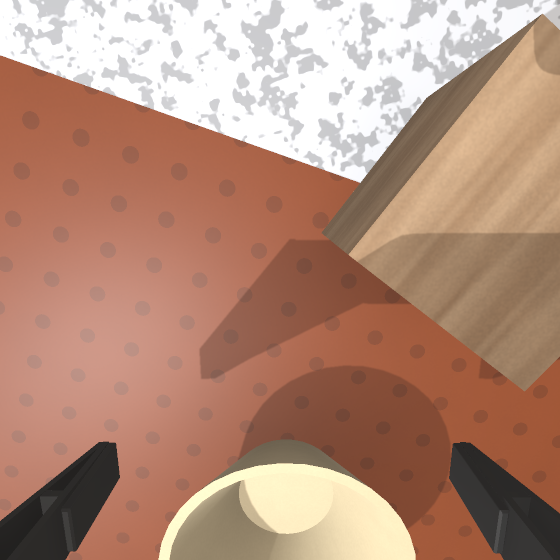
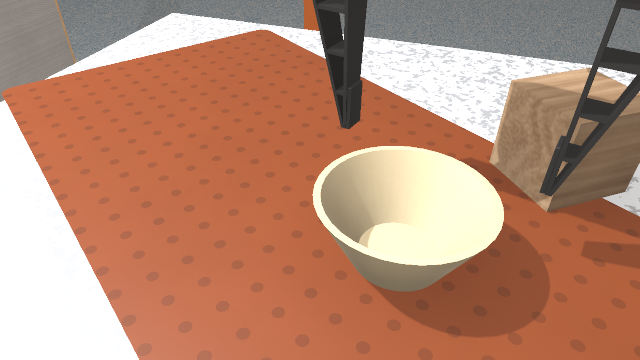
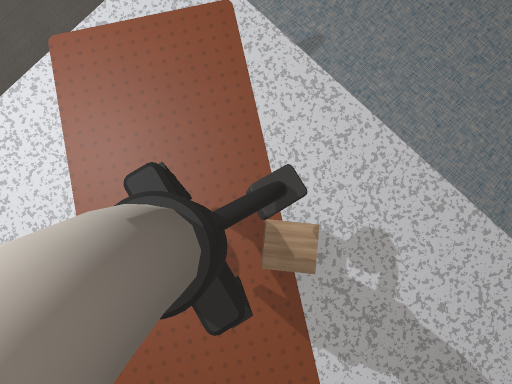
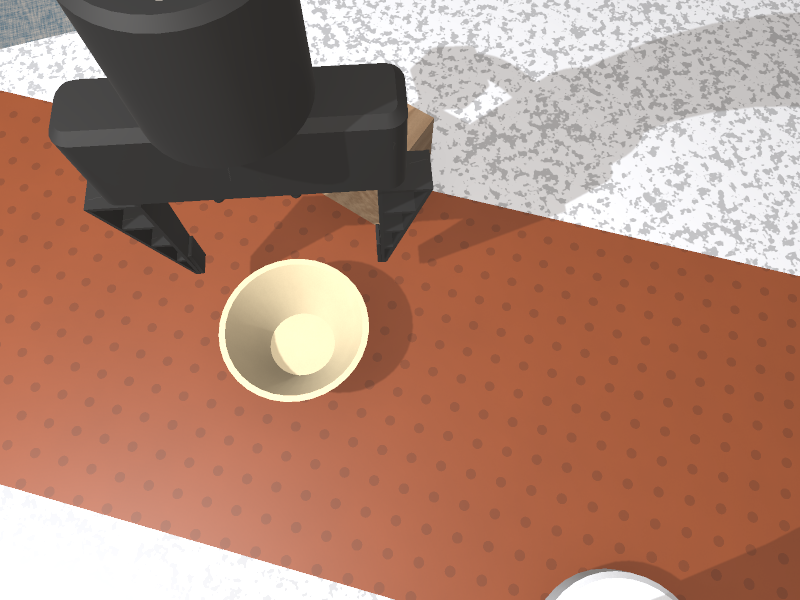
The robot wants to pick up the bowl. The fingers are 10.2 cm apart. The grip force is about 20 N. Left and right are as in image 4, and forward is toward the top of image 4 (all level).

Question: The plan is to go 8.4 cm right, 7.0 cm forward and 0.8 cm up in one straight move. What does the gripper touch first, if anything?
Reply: The block
